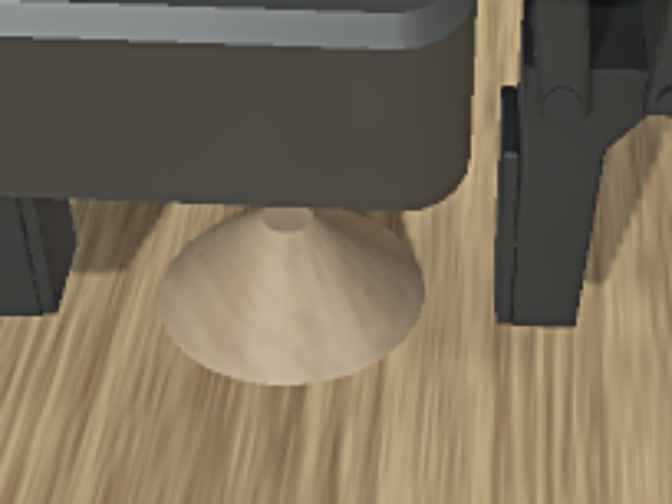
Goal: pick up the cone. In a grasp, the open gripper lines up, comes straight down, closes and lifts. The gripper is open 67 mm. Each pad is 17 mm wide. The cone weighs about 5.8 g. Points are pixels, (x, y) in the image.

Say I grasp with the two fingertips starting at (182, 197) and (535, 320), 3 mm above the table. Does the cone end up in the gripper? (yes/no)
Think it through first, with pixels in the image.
Way in: clear.
The fingers overlap it by 13 mm from their tips.
They meet a corner or a slope.
That's too steep for friction to hold.
Answer: no
